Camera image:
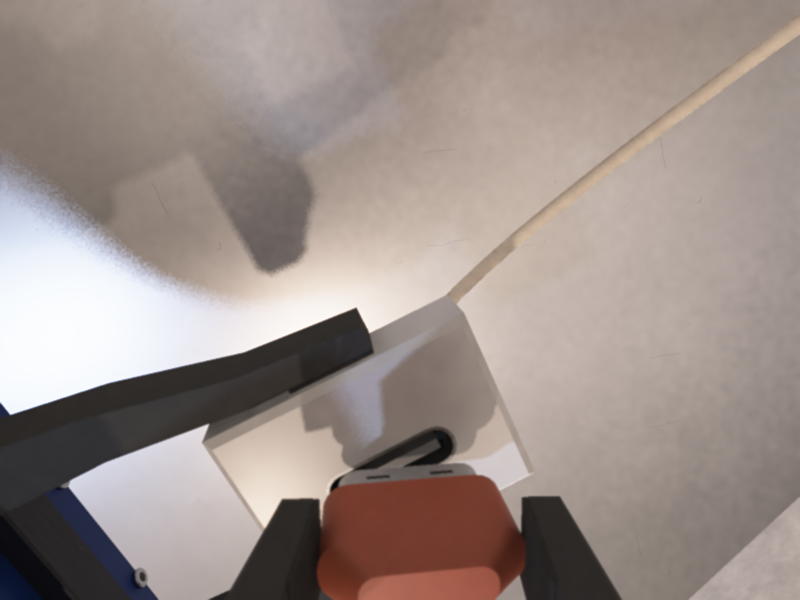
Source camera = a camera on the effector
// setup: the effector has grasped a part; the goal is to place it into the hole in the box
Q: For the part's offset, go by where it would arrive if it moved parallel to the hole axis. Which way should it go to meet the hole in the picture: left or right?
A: Left
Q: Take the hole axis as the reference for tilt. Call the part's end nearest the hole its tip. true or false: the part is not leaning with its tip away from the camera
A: false
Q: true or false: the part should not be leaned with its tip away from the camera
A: true
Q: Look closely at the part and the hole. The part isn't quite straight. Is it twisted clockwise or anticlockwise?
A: clockwise
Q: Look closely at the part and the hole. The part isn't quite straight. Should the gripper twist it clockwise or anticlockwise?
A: anticlockwise
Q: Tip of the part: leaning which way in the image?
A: Right
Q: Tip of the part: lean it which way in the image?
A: Left
